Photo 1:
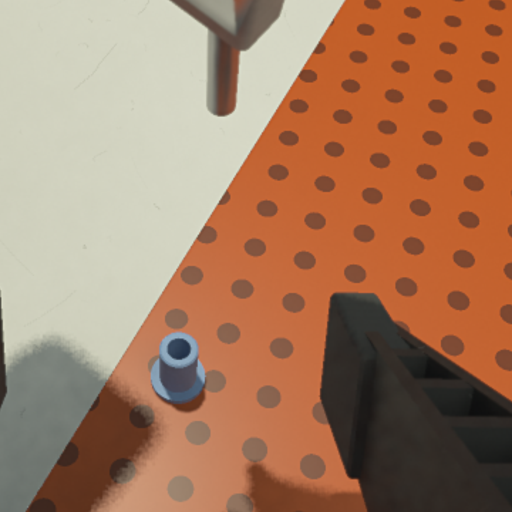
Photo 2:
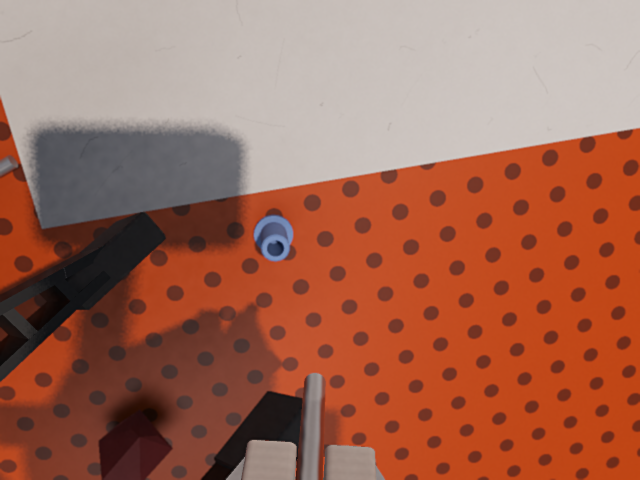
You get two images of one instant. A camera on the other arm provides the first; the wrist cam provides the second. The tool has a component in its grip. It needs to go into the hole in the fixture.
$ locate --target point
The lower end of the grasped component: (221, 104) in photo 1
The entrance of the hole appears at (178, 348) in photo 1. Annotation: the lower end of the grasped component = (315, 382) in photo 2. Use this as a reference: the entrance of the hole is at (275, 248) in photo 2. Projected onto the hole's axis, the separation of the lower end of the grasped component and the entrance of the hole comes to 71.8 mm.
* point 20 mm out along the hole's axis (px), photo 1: (180, 302)
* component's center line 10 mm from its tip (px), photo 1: (223, 56)
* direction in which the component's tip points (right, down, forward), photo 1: [0.00, 0.40, 0.92]
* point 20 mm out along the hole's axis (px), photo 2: (279, 272)
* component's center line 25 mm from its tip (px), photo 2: (309, 477)
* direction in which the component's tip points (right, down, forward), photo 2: [0.03, -0.36, 0.93]
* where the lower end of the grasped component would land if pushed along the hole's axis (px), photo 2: (289, 256)
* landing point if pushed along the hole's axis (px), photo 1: (200, 341)
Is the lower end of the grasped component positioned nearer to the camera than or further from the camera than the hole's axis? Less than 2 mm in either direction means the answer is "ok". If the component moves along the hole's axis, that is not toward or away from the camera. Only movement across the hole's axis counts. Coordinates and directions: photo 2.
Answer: further
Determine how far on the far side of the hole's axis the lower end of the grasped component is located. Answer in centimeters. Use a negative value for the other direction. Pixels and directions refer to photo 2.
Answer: 0.33
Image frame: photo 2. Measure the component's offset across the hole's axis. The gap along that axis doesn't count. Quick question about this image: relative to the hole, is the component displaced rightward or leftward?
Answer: It's displaced rightward.
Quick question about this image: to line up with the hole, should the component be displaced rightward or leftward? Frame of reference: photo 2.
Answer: It should be displaced leftward.
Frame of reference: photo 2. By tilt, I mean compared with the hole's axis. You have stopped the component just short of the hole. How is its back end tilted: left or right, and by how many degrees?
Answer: Left, 9°
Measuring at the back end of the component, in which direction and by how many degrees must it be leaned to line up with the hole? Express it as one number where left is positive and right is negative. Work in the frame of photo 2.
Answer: -9°
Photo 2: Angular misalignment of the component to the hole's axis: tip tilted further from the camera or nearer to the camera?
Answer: nearer
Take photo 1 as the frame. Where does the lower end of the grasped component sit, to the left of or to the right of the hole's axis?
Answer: right
